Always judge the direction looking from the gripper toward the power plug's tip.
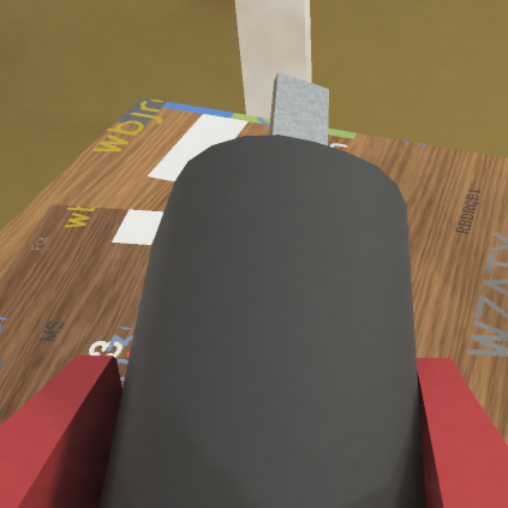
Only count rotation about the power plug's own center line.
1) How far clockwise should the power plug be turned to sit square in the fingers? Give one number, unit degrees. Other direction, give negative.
-24

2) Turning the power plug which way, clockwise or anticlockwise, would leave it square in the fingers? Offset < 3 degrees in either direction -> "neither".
Anticlockwise
